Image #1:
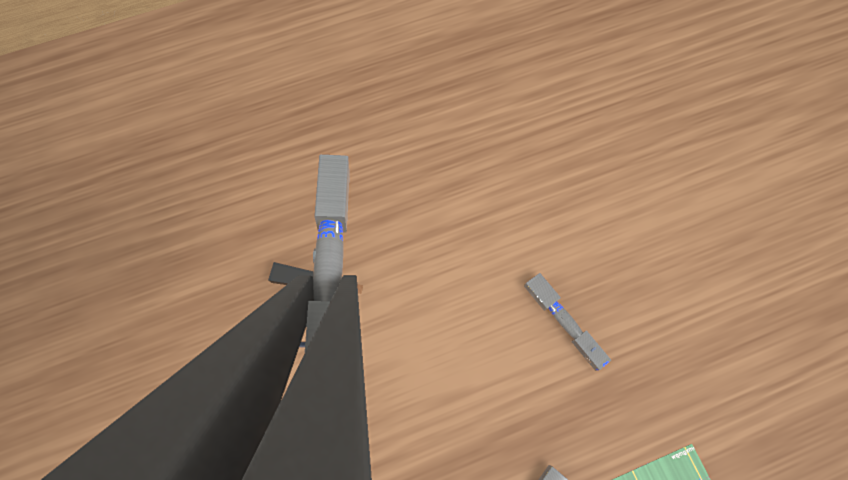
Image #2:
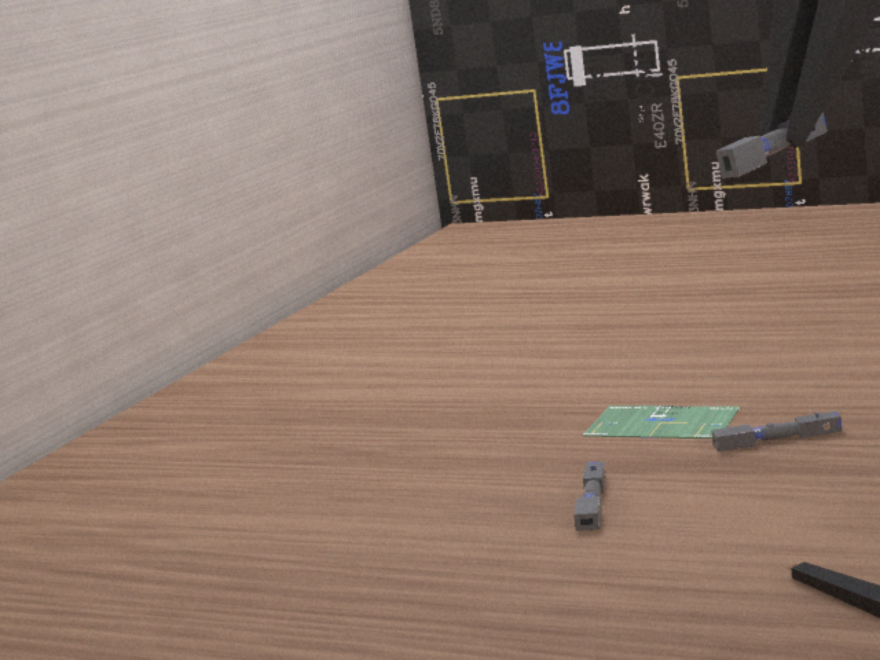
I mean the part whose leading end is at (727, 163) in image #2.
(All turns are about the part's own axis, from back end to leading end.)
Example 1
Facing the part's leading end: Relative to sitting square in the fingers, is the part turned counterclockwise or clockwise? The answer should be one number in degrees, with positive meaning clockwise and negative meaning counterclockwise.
-6
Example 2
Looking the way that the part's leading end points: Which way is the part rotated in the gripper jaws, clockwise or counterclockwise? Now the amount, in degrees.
6° clockwise
